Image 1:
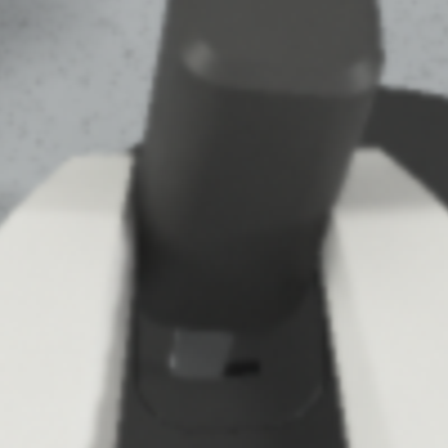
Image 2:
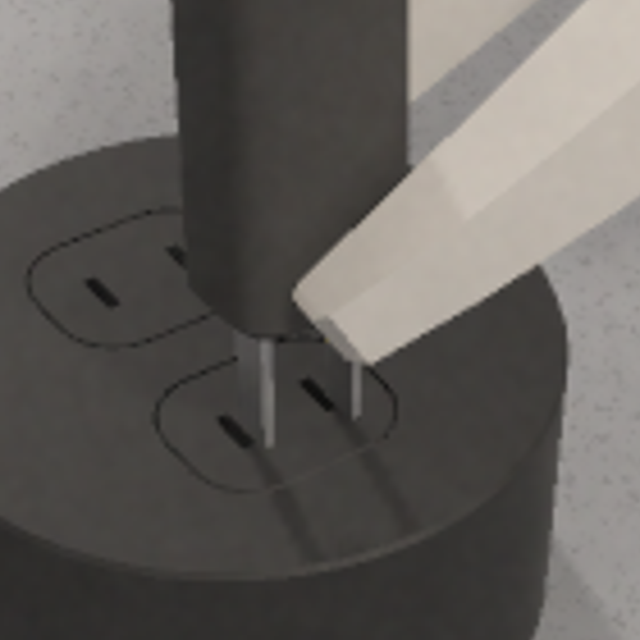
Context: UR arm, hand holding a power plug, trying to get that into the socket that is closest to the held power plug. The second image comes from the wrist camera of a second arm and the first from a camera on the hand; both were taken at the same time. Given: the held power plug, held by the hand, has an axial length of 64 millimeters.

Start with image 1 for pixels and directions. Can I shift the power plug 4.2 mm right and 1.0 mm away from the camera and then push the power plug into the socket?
Not yet. Tilt the power plug's back end 9 degrees left and 5 degrees away from the camera, pivoting on its tip. Twist it 3 degrees counterclockwise, as seen from its back end. Then make that move, and slide it straight in.
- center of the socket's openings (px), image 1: (228,325)
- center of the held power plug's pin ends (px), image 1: (194,327)
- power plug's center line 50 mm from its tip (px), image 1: (258,75)
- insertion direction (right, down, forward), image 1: [0.01, 0.73, 0.69]
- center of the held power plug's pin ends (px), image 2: (300,422)
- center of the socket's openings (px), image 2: (276,412)
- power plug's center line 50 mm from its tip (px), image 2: (291,50)
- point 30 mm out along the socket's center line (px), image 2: (272,225)
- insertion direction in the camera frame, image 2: [-0.07, 0.65, 0.75]
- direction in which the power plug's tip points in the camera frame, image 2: [-0.05, 0.77, 0.63]
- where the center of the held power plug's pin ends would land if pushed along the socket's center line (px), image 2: (300,429)
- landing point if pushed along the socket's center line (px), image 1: (195,333)
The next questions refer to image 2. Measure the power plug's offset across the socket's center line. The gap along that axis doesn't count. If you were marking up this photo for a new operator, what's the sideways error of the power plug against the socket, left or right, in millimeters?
Right, 3.0 mm
